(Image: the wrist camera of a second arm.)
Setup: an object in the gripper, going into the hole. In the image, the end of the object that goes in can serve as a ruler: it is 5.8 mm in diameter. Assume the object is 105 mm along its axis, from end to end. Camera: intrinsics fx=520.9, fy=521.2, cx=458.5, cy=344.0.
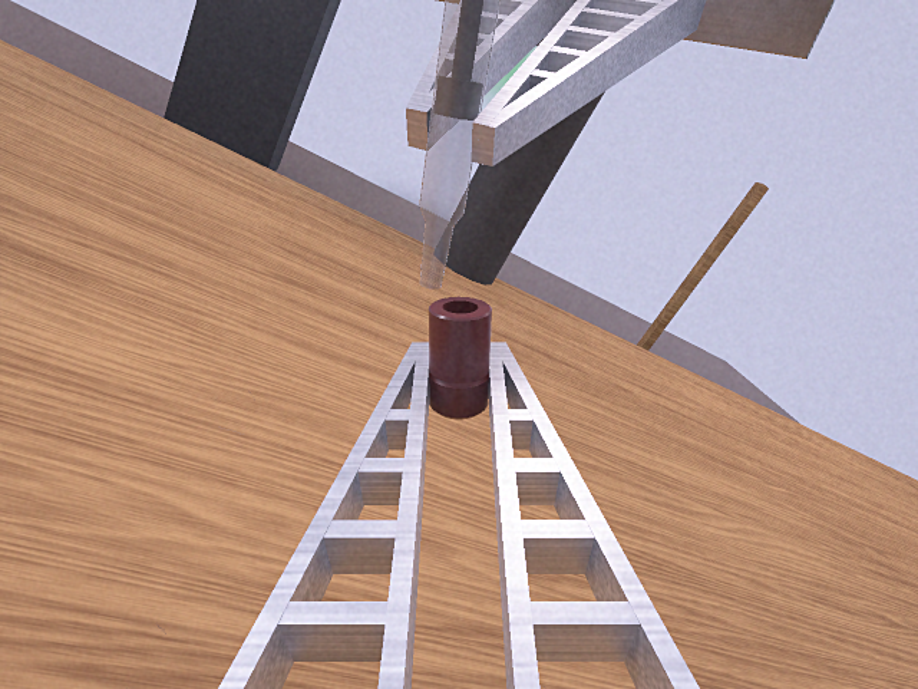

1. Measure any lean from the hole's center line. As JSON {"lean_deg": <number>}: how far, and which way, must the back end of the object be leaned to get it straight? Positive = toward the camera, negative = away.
{"lean_deg": -4}
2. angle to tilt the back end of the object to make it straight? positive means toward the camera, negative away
-4°
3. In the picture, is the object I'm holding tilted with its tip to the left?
Yes
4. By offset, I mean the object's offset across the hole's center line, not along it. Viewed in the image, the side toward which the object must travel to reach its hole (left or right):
Right
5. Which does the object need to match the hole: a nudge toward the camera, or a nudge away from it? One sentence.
It needs a nudge toward the camera.
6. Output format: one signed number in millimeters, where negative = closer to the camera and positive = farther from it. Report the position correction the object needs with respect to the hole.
-5
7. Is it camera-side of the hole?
No.
